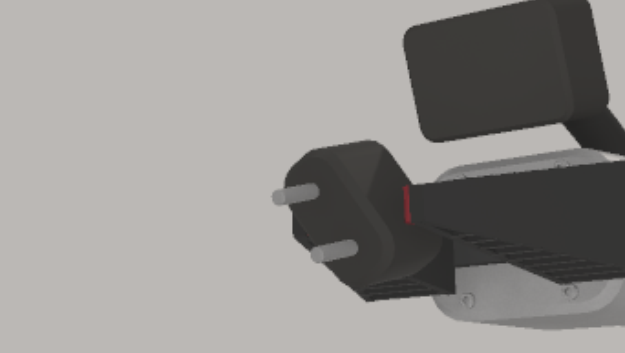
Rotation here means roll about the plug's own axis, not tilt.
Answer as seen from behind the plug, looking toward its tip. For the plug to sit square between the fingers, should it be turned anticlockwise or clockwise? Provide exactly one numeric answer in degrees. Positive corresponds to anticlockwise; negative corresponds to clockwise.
+29
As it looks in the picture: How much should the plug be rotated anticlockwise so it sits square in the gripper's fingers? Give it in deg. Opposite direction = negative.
-29
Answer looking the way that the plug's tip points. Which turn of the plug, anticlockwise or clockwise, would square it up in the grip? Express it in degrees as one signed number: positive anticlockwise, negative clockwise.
+29
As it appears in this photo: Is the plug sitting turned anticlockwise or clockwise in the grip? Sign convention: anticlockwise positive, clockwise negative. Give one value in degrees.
+29
